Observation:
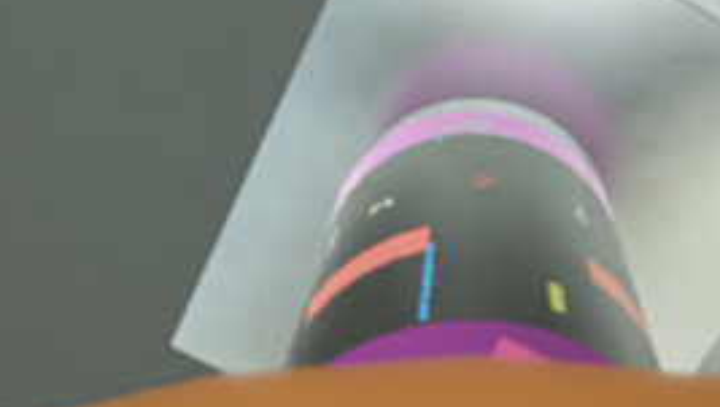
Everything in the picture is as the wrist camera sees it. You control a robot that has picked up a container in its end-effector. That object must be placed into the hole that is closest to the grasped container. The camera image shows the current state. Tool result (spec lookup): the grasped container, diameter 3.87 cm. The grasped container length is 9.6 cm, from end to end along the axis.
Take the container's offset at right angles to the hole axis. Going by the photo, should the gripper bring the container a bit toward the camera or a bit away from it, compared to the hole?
A bit away from the camera, 2.5 mm.
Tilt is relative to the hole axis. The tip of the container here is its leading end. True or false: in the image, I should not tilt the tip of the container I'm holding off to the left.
True
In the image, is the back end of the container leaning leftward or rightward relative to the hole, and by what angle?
Rightward, 5°
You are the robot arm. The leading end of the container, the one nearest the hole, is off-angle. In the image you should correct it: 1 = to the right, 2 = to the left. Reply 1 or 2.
1
